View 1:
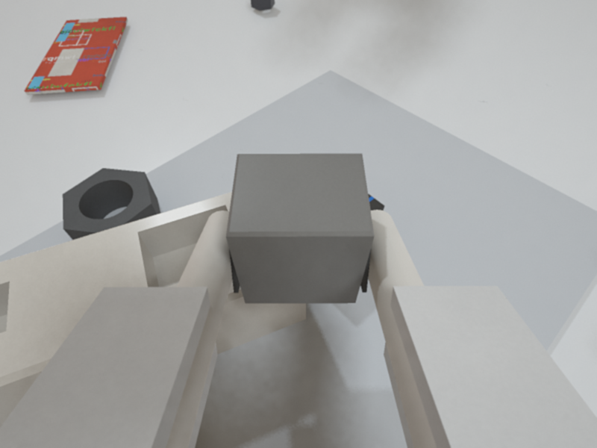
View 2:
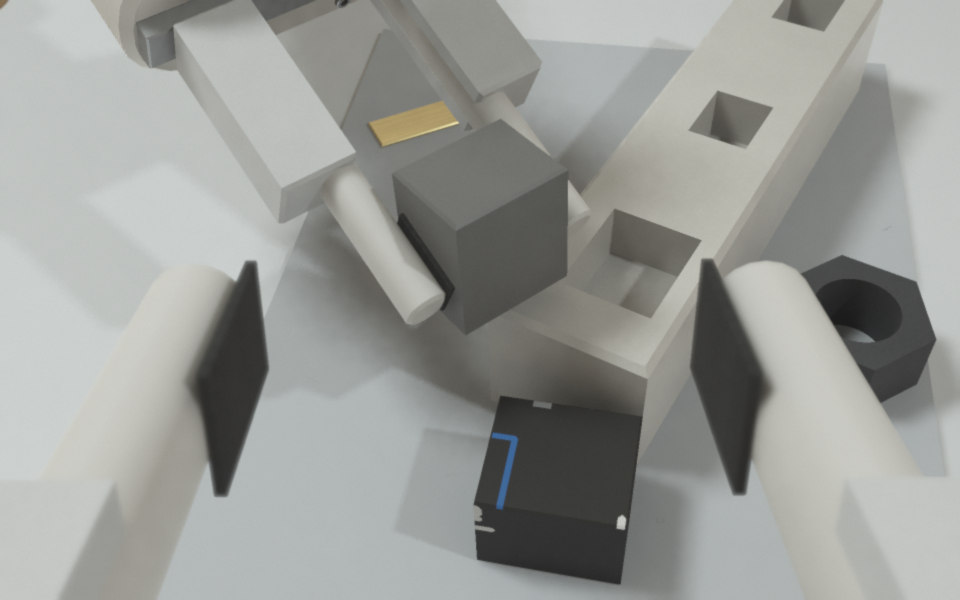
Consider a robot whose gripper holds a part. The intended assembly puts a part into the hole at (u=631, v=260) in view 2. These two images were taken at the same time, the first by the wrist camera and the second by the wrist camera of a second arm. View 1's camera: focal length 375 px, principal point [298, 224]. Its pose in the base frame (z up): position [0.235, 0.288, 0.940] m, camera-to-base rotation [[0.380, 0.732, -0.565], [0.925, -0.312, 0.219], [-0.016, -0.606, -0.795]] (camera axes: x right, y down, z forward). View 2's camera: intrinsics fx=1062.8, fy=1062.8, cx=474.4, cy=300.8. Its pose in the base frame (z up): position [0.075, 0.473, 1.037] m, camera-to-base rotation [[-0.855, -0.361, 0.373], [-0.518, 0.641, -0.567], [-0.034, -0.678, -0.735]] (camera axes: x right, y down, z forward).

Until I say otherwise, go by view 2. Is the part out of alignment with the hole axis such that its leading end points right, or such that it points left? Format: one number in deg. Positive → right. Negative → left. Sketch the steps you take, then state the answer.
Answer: Leading end at [486, 279]
30 mm back along its center line: [480, 191]
If it were straight, that would be at [483, 192]
The difference has a component of 2.7 px left
At about 4.13 px/mm, that's 2.7 / 4.13 = 0.7 mm
Its back end leans asin(0.7 / 30) = 1° that way, so its leading end points right
Final answer: 1
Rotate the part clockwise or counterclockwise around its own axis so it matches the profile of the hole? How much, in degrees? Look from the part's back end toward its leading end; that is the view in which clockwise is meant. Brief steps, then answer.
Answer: Across its leading end, its midline runs from [438, 306] to [533, 252]
Matched to the hole, that would run from [455, 317] to [516, 242]
So it's rolled about 22° clockwise
Final answer: Counterclockwise, 22°
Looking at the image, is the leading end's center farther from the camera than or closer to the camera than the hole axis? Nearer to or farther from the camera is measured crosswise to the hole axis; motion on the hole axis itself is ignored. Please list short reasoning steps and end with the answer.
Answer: View 2: leading end at [486, 279], hole at [631, 260]
View 1: leading end at [300, 266], hole at [190, 245]
Let g be the gap along the axis, d the offset away from view 2's camera, and s the offset to the right in view 2
s ≈ -38.5 mm
In view 2 it looks -8.4 mm out along the axis: 0.71 g + 0.7 d + 0.07 s = -8.4
In view 1 it looks 28.3 mm across the axis (right is positive): -0.94 d - 0.35 s = 28.3
Solving: g = 7.5 mm, d = -15.8 mm
Final answer: Closer
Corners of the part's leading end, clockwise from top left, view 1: [254, 234], [346, 234], [352, 301], [248, 302]
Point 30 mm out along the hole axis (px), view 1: [165, 188]
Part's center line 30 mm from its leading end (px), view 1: [299, 207]
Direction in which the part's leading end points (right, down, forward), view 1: [0.01, 0.59, 0.81]
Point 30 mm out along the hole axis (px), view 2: [640, 177]
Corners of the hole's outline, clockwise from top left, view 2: [614, 208], [702, 240], [650, 318], [559, 282]
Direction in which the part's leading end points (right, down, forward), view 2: [0.06, 0.69, 0.73]
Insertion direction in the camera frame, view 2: [0.03, 0.68, 0.73]
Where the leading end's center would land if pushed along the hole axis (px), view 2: [487, 297]
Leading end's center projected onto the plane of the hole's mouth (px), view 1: [300, 277]
